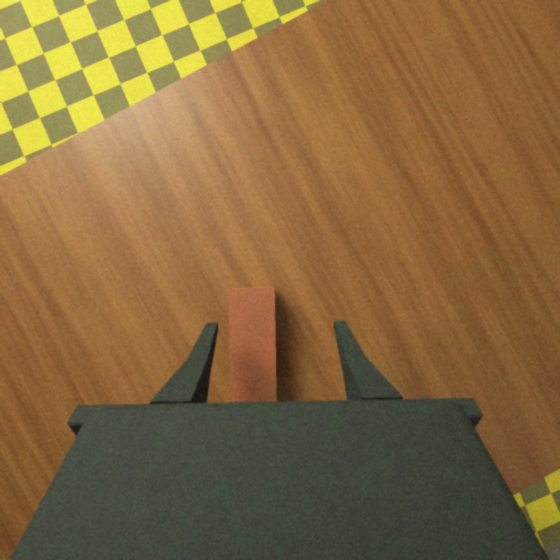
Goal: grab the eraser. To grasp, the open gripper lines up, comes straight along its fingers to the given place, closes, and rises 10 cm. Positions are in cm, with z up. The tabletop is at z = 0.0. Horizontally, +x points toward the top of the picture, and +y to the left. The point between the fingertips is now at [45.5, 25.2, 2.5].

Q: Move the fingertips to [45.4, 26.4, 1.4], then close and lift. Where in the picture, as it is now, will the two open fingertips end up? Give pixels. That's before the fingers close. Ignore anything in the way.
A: [195, 324] and [303, 322]

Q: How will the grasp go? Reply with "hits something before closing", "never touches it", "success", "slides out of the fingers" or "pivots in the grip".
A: never touches it

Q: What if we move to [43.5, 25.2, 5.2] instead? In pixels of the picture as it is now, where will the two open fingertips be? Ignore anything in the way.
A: [202, 398] and [349, 395]

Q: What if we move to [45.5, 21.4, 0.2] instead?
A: [303, 318] and [401, 317]
